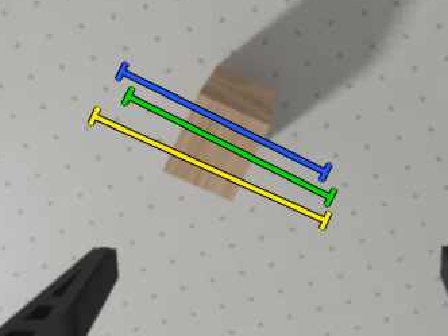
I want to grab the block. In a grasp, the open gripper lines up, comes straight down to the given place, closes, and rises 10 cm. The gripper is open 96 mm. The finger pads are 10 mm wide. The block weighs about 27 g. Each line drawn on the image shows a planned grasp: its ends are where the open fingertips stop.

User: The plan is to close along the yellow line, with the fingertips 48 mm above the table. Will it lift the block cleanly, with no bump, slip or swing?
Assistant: No
